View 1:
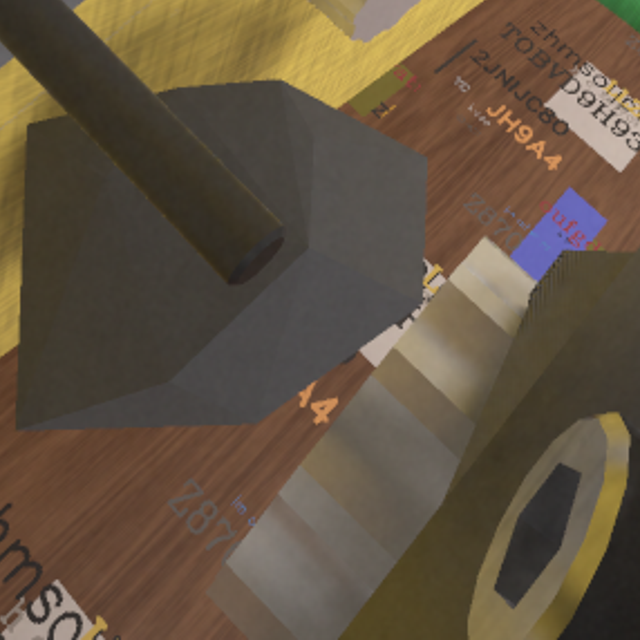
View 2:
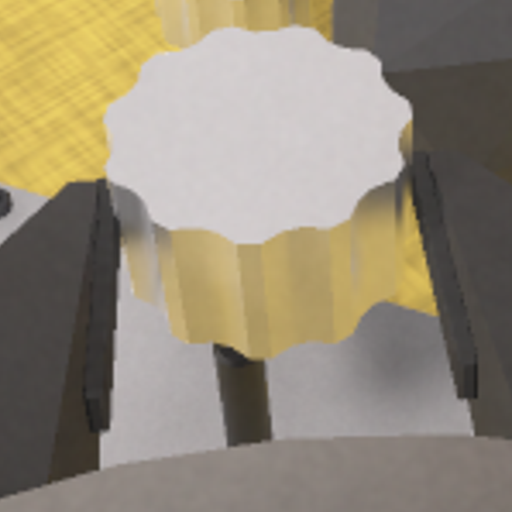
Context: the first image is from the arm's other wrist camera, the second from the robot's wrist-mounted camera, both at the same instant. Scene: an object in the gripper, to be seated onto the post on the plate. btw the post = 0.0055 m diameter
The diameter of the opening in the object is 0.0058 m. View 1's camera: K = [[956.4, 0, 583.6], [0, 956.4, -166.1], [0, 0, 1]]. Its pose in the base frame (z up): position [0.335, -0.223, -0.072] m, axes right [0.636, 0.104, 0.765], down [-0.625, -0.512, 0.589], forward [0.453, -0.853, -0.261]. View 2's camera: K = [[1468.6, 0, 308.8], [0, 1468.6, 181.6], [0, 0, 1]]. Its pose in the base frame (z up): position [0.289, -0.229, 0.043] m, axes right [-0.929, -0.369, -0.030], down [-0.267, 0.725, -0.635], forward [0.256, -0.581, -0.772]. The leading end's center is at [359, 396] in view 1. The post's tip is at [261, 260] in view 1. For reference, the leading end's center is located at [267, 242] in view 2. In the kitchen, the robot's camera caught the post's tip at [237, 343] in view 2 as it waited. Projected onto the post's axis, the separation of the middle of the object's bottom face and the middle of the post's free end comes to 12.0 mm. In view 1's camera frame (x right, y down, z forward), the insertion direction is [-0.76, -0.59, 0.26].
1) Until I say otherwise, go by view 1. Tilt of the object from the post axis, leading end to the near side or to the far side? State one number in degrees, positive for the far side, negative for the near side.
-3
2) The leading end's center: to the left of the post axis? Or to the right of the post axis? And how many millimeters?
left, 1.6 mm
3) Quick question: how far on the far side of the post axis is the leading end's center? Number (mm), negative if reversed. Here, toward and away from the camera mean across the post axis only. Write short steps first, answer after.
View 1: leading end at [359, 396], post at [261, 260]
View 2: leading end at [267, 242], post at [237, 343]
Let g be the gap along the axis, d the offset away from view 1's camera, and s the offset to the right in view 1
s ≈ -1.6 mm
In view 1 it looks 12.9 mm out along the axis: 0.97 g + 0.22 d = 12.9
In view 2 it looks 9.9 mm out along the axis: 0.55 g + 0.71 d + 0.44 s = 9.9
Solving: g = 12.0 mm, d = 5.6 mm
=> +5.6
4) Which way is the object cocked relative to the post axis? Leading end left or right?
left
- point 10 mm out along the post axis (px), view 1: [352, 354]
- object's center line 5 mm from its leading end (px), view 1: [407, 442]
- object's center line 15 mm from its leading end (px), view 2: [257, 140]
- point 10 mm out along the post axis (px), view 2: [231, 289]
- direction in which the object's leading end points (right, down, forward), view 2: [0.04, 0.68, 0.73]
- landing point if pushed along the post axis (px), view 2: [273, 307]
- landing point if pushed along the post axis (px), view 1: [256, 287]
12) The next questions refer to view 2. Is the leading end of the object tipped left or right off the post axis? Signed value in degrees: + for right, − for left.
0
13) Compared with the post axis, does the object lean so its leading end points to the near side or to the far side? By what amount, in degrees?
near side, 4°
